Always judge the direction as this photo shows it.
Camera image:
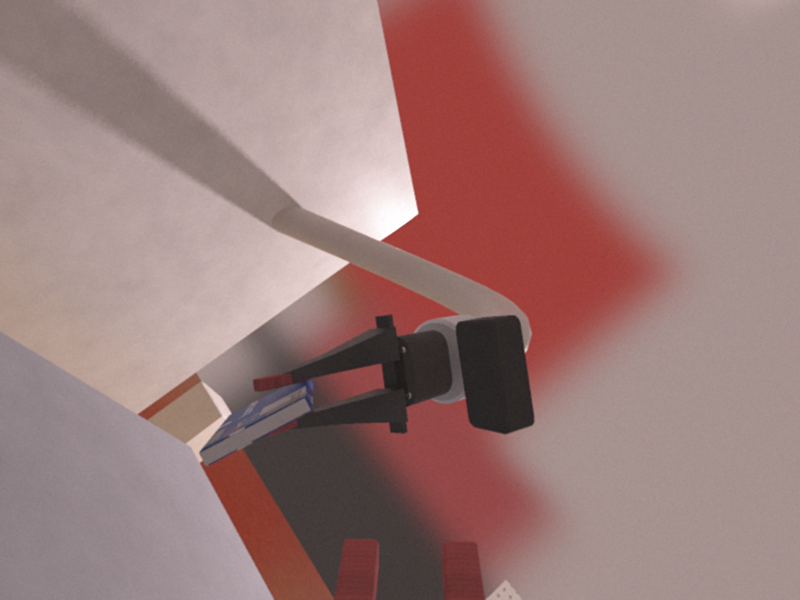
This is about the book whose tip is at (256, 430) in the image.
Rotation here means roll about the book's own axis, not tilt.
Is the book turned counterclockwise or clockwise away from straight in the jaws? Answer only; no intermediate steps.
counterclockwise
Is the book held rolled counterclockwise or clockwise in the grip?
counterclockwise
